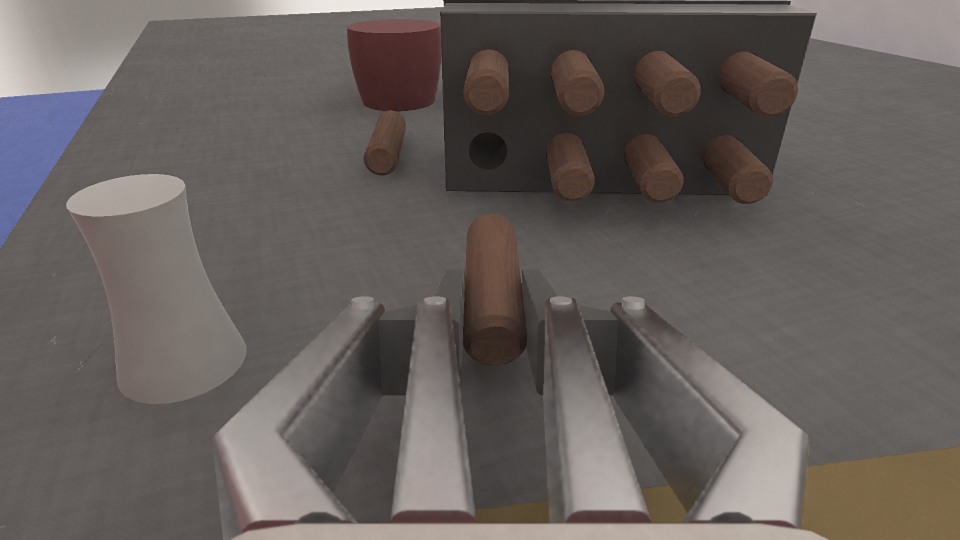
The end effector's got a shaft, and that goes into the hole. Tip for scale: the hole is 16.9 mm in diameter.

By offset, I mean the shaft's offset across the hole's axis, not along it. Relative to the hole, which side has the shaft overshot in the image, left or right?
Right
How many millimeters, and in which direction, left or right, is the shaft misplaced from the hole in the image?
3.1 mm, right
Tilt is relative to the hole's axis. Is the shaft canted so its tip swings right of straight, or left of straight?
Left
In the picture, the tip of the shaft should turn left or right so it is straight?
right
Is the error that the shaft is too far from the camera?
Yes
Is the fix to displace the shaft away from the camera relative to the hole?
No
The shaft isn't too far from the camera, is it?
Yes, it is.
